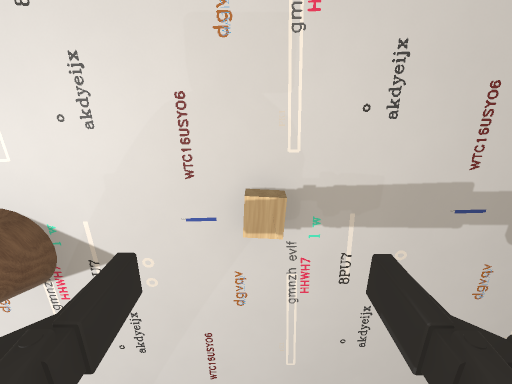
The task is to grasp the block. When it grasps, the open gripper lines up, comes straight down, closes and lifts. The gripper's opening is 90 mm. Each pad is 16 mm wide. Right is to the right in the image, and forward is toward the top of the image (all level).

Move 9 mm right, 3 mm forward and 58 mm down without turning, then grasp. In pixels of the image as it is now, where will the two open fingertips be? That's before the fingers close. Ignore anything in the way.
[195, 210] and [344, 210]

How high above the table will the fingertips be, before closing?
8 mm

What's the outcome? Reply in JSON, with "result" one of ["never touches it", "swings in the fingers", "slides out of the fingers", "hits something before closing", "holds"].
{"result": "holds"}
